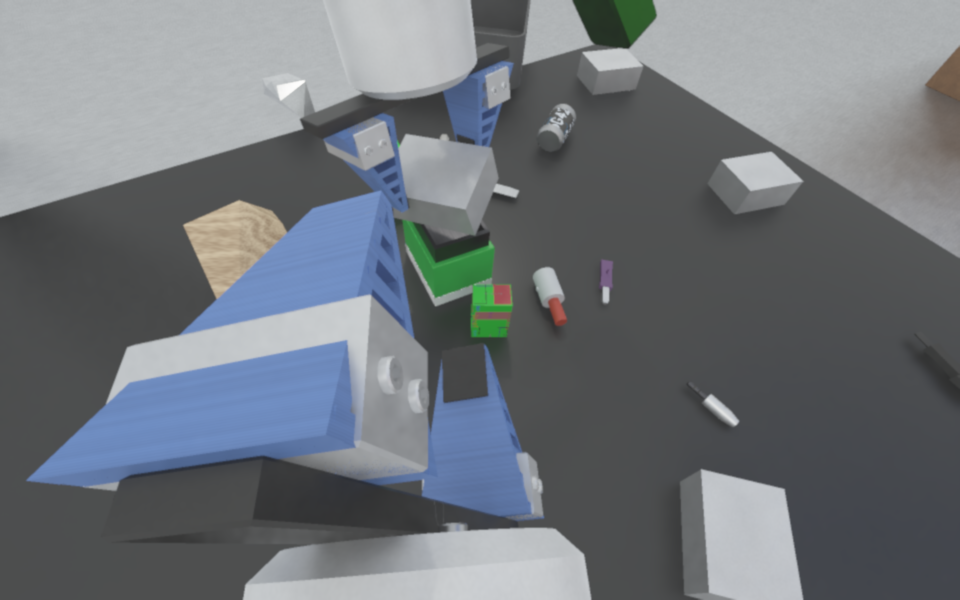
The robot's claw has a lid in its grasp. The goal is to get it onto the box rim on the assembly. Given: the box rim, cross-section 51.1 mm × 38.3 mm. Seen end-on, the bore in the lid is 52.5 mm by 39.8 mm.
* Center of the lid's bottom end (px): (446, 198)
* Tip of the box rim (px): (446, 214)
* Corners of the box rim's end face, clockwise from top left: (405, 197), (456, 183), (490, 231), (434, 249)
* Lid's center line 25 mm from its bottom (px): (434, 171)
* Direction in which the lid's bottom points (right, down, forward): [0.17, 0.39, 0.90]
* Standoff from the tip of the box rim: 1.72 cm
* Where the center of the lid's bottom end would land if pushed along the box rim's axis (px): (446, 218)
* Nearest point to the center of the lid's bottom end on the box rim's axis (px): (446, 193)
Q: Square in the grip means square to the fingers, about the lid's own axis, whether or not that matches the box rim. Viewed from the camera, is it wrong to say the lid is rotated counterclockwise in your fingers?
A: No
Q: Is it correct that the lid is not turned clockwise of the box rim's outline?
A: Yes
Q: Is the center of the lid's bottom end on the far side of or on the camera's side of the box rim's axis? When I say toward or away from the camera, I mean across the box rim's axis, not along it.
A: Camera's side
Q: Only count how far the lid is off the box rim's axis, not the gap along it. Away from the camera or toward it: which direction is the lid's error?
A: Toward the camera.
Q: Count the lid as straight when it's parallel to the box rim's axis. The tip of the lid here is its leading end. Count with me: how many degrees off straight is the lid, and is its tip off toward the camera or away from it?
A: 11 degrees, away from the camera.
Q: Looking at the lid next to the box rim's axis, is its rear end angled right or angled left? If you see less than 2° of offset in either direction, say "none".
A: Left
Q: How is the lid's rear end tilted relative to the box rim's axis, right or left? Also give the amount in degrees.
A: Left, 14°
